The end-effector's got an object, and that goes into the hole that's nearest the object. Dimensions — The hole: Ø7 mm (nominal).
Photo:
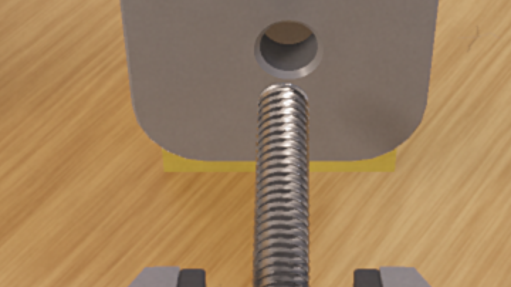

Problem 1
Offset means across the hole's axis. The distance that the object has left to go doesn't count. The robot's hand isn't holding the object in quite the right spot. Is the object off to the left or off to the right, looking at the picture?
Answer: It's off to the left.
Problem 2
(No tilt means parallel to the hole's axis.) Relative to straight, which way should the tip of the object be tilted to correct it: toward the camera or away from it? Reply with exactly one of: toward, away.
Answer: away
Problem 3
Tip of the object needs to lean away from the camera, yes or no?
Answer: Yes
